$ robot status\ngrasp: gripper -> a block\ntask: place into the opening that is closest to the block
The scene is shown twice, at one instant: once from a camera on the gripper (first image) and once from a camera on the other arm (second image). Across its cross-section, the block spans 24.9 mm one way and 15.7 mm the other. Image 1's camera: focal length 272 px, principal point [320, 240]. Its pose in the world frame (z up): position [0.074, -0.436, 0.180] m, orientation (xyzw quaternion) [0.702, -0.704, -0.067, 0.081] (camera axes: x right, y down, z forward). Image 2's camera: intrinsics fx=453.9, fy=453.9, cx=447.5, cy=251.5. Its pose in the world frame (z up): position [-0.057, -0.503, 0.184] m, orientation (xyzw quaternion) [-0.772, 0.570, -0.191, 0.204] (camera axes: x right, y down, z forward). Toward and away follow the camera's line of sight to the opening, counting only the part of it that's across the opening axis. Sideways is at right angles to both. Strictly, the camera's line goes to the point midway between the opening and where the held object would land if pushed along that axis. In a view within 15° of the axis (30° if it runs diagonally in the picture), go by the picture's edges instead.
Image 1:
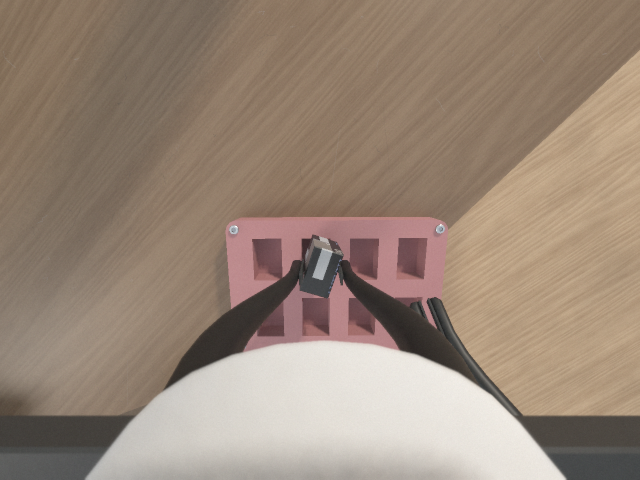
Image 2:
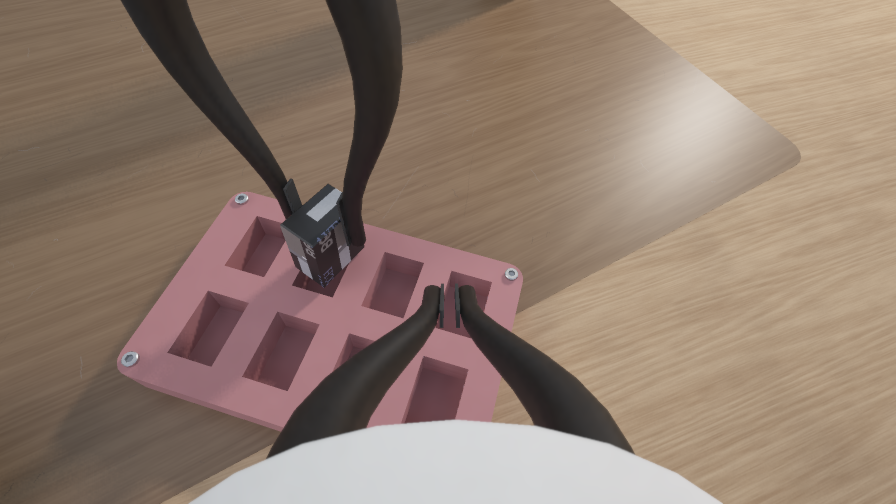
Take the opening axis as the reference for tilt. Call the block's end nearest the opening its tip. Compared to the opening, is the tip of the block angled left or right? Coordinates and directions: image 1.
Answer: Left.
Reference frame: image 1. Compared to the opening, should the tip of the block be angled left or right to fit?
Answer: Right.
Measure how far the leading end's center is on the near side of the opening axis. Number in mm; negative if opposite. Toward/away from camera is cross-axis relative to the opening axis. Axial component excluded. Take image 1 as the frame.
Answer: 3
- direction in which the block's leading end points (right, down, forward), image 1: [-0.06, -0.21, 0.98]
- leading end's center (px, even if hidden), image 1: [318, 256]
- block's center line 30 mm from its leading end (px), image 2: [321, 215]
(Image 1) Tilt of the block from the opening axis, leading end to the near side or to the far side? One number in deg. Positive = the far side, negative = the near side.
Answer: 0
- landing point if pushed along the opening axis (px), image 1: [318, 255]
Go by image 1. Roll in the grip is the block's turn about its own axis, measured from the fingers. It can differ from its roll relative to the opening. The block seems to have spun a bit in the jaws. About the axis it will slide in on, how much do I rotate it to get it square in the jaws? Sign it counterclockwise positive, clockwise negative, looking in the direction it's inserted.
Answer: 19°
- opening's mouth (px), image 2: [326, 264]
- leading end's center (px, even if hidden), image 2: [330, 257]
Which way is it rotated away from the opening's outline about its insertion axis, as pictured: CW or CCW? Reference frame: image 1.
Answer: CW
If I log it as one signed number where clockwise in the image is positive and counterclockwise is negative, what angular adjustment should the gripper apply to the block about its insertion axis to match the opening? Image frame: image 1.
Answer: -19°
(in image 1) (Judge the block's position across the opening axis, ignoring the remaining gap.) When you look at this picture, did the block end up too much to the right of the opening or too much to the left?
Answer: right
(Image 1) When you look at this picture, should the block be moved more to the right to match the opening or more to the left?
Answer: left
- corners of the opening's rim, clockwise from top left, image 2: [319, 233], [358, 244], [332, 297], [291, 285]
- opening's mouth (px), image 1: [315, 259]
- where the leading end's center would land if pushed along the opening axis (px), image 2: [331, 260]
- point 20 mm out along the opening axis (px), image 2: [317, 237]
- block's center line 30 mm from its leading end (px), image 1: [321, 272]
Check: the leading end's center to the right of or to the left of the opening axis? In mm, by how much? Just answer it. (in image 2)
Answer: right, 3 mm
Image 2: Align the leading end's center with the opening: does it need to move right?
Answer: no
